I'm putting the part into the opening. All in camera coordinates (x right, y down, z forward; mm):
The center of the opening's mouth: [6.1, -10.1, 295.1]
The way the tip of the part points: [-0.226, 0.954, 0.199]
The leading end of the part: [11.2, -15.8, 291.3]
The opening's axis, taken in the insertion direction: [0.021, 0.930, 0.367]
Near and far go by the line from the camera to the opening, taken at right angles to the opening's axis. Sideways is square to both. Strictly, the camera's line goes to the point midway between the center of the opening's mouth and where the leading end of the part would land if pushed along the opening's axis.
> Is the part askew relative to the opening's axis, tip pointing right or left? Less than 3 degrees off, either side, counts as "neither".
left

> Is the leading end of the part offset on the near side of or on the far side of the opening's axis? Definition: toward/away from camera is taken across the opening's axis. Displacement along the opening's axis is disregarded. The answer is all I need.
near side

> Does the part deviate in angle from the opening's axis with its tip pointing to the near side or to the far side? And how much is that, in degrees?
10.1 degrees to the near side

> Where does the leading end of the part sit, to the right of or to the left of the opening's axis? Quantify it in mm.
5.3 mm right
